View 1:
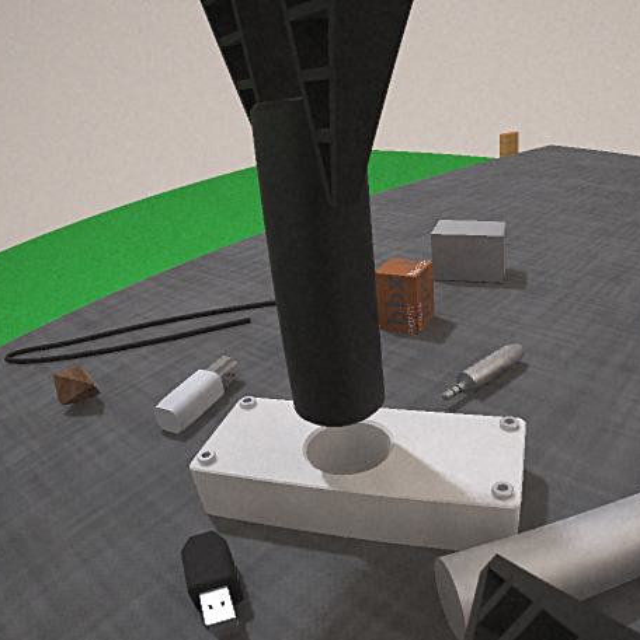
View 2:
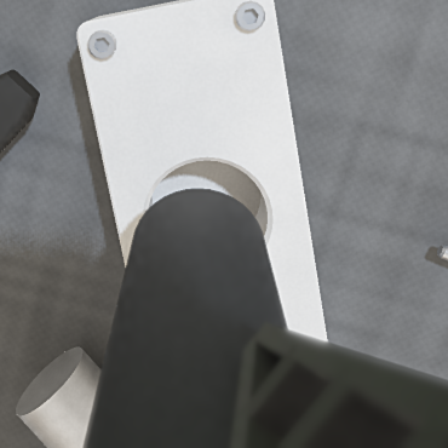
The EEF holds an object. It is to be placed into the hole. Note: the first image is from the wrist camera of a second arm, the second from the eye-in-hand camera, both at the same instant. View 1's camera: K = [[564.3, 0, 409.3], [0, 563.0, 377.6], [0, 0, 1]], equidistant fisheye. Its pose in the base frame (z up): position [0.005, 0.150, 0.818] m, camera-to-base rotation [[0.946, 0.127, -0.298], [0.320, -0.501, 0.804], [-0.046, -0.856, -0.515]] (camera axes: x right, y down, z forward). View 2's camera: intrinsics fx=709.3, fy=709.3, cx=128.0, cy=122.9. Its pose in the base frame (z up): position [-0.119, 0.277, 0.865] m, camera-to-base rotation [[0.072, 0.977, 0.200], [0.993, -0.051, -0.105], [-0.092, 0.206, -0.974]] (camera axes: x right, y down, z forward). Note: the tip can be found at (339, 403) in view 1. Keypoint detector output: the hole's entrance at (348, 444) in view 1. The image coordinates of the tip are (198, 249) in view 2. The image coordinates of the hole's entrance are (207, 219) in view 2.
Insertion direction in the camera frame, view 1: [0.05, 0.86, 0.51]
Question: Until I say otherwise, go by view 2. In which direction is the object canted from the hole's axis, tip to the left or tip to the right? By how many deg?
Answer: 0.0 deg
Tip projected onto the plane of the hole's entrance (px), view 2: (197, 221)
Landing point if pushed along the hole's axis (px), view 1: (346, 448)
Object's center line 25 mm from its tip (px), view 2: (198, 305)
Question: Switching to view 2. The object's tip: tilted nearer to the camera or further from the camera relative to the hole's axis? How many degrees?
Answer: 0.0 deg
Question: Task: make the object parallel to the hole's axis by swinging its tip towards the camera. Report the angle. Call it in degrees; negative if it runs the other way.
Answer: 0.0
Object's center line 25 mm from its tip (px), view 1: (330, 328)
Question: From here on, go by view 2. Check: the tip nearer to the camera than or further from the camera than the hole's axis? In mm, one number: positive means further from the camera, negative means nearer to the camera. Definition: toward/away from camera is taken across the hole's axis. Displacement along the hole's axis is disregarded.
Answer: 0
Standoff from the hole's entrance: 17 mm
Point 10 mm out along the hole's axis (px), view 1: (344, 419)
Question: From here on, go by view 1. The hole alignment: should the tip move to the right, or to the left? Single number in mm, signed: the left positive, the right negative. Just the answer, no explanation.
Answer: -1
